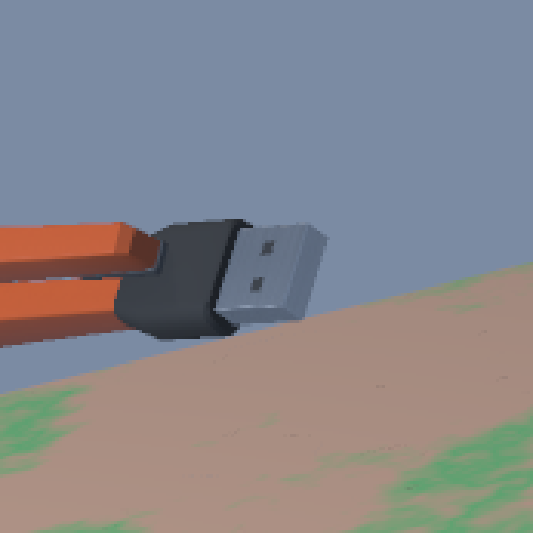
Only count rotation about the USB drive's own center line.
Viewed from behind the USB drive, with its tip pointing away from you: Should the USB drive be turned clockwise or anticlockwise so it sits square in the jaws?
Clockwise
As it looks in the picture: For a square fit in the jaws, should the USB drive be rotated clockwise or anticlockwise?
Anticlockwise
